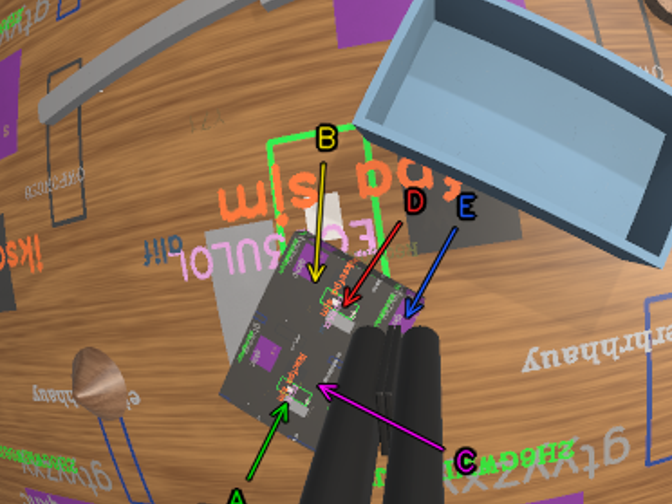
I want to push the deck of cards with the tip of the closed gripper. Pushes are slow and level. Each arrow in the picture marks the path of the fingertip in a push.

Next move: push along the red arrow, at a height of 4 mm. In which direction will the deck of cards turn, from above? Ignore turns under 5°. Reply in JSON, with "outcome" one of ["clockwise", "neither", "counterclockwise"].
{"outcome": "neither"}
